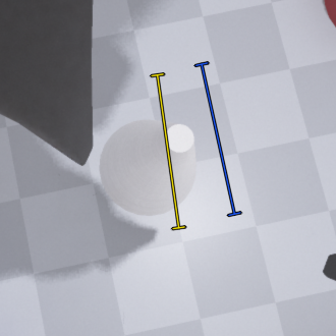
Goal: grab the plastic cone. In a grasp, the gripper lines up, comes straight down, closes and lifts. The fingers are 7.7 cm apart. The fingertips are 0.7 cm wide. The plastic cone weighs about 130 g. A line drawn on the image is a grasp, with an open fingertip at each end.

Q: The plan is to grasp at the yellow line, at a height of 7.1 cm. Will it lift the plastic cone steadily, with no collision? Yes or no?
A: Yes
